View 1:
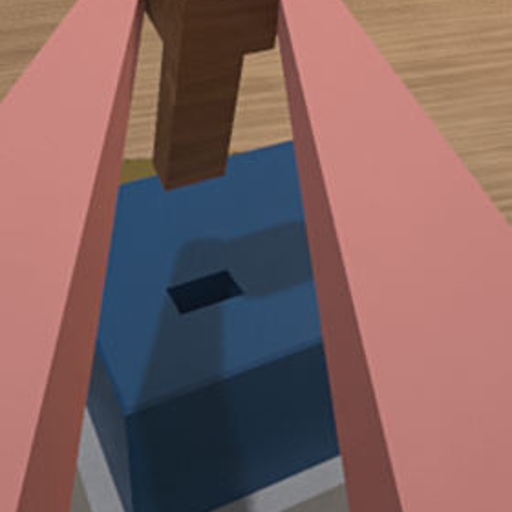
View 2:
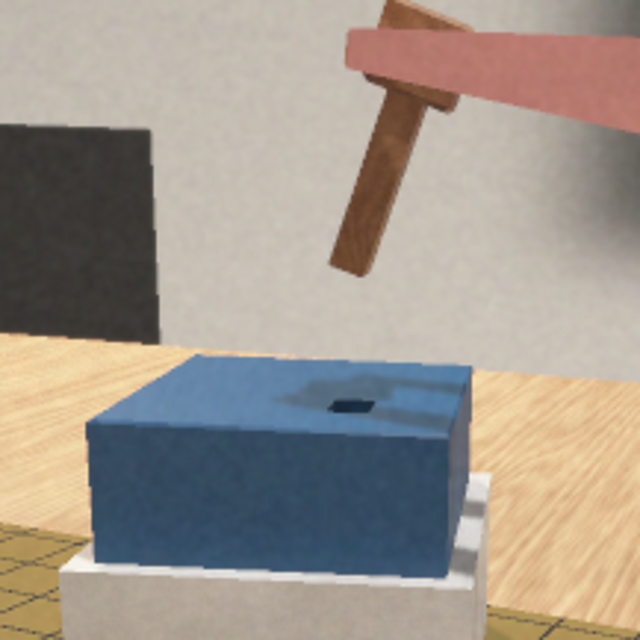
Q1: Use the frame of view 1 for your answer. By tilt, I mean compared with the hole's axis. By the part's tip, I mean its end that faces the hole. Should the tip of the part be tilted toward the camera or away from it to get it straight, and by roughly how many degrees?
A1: Toward the camera, 18°
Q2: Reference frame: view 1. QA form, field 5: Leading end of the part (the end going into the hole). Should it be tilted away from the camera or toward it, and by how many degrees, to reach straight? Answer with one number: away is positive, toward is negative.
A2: -18°
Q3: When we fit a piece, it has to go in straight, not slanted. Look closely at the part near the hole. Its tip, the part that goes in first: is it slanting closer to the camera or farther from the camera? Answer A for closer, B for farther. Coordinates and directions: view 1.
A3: B
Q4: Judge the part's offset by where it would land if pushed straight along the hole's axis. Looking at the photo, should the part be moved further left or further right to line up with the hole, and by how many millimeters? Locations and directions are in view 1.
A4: Further right, 1.9 mm
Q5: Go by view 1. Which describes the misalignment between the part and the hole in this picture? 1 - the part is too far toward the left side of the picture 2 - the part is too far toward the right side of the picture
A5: 1
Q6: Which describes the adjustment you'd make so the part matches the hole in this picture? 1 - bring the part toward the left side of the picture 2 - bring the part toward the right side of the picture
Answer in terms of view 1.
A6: 2
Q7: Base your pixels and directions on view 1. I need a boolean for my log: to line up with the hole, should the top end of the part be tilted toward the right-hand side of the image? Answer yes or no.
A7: no
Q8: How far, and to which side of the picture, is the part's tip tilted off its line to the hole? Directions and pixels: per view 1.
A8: 7° to the left
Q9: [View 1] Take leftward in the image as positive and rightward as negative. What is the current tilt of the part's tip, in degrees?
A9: 7°
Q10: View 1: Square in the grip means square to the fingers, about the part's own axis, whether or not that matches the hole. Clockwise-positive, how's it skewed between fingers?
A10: -23°
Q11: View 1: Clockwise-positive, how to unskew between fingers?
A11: +23°
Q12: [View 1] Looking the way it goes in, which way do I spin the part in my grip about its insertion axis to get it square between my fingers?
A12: Clockwise
